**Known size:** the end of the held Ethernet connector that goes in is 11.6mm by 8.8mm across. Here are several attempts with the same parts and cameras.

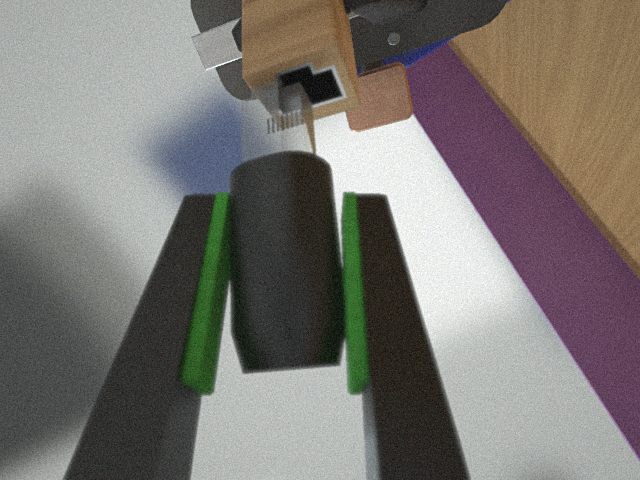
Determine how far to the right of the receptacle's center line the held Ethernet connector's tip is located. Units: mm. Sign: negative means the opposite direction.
-5.4
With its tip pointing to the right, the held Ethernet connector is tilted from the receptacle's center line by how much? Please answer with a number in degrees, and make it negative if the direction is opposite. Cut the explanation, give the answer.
0
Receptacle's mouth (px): (305, 92)
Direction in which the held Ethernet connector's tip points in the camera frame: [-0.08, -0.95, 0.31]

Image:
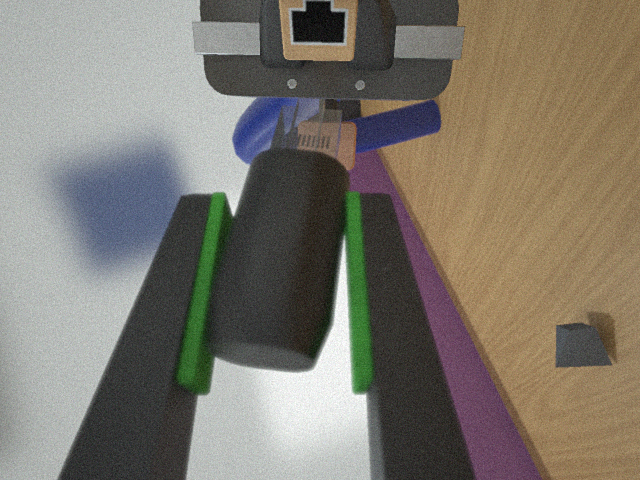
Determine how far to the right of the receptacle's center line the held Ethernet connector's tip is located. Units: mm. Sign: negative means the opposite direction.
0.2
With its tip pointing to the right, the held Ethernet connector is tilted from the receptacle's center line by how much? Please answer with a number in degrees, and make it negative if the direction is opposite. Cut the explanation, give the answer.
5
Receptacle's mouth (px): (318, 27)
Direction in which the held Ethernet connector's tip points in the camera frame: [0.13, -0.83, 0.55]

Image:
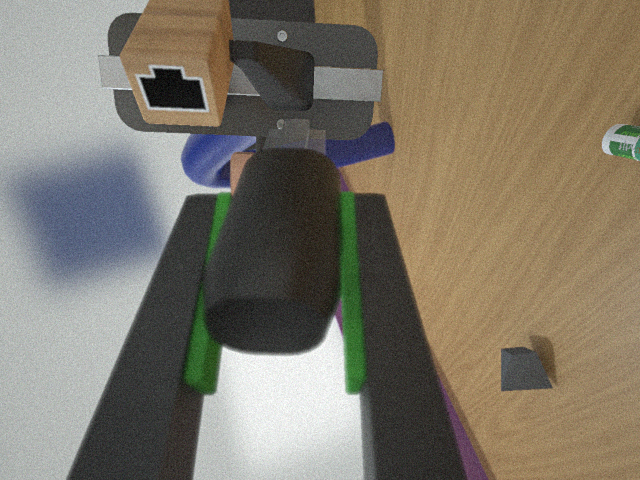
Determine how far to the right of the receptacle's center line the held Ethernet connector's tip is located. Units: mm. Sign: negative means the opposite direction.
27.0
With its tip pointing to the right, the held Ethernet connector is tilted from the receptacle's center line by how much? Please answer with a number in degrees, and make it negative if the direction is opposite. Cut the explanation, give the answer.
7
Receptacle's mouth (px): (174, 93)
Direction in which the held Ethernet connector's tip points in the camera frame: [0.04, -0.65, 0.76]

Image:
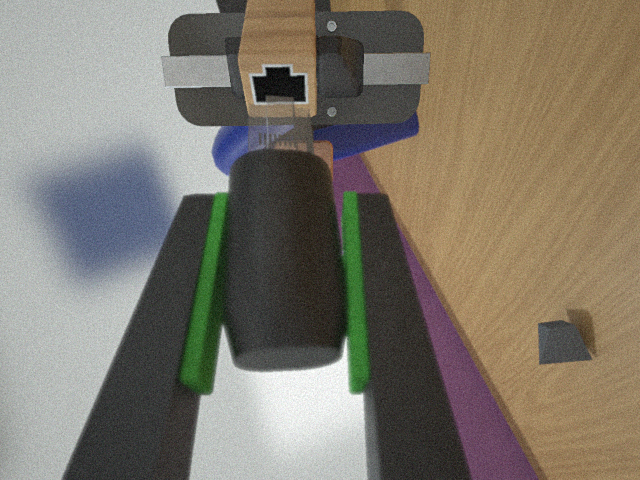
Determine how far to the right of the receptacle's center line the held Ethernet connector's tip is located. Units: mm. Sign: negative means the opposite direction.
0.1
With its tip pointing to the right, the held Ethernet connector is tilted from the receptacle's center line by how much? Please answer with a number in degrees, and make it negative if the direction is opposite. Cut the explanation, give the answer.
-4
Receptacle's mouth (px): (279, 89)
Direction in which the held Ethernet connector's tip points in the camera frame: [-0.09, -0.84, 0.54]

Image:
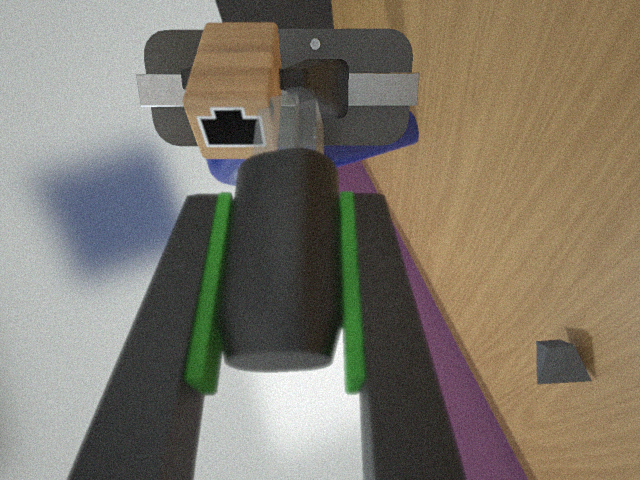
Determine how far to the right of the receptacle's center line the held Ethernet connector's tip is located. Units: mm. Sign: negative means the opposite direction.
11.4
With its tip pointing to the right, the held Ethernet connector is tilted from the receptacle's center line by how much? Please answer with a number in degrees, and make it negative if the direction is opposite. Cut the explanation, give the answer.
-1
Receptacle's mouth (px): (232, 132)
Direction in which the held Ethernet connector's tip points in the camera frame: [0.00, -0.86, 0.51]

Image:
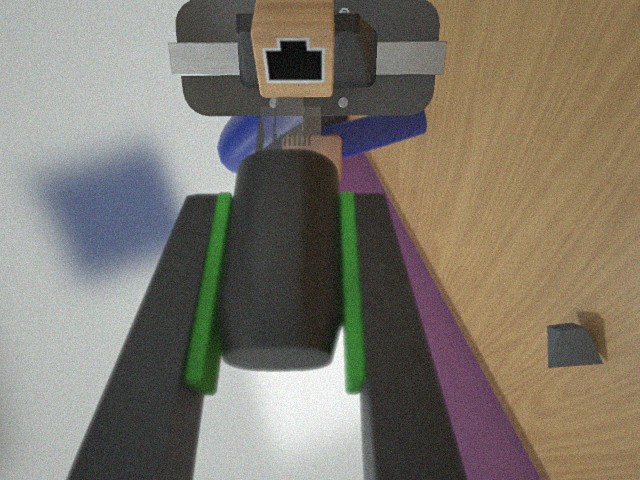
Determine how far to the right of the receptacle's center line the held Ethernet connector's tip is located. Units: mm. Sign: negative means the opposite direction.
0.0
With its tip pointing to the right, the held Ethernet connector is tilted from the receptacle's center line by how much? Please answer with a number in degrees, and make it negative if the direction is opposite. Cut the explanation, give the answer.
0
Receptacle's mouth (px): (294, 65)
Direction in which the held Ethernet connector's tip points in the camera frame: [0.00, -0.84, 0.54]

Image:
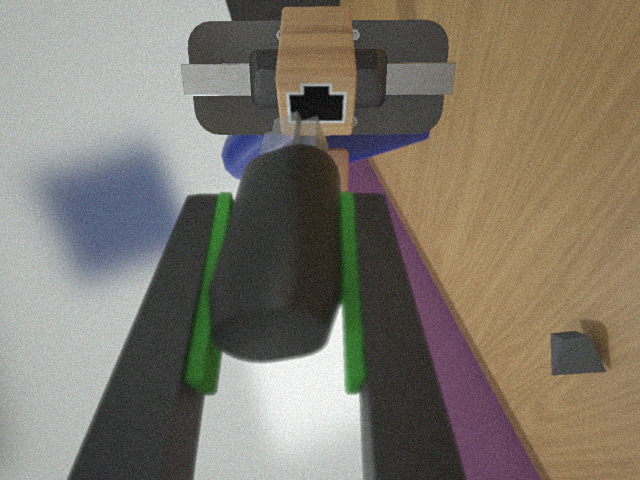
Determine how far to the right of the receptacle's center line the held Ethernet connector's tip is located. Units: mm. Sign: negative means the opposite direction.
-4.3
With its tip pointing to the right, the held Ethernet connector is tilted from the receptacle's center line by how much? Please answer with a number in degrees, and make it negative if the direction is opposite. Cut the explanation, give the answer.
2
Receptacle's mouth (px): (316, 108)
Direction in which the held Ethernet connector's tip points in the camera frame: [0.02, -0.70, 0.72]

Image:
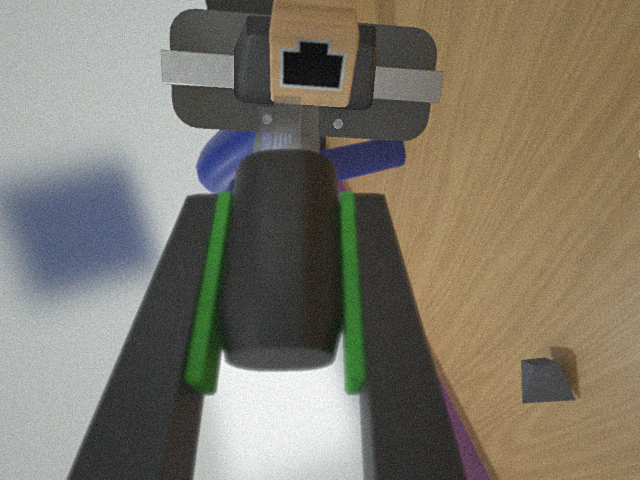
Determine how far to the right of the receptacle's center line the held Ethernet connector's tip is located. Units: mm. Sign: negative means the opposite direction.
-4.3
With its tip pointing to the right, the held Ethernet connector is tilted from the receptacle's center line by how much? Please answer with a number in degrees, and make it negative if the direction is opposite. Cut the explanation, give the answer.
-1
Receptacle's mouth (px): (312, 70)
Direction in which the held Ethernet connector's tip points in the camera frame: [-0.02, -0.84, 0.54]
